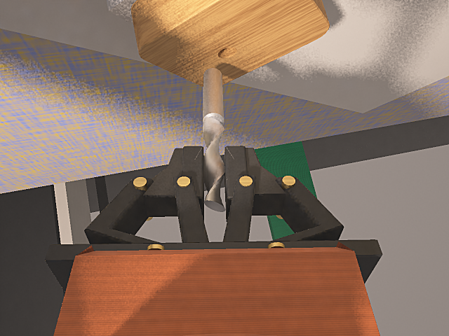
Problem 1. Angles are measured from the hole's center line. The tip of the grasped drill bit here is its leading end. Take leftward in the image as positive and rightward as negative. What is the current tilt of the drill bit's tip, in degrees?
-6°
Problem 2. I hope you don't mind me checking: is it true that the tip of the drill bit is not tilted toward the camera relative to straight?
Yes
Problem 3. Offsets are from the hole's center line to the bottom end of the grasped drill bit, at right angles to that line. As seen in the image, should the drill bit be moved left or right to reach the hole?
Right
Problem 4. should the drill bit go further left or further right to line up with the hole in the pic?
further right
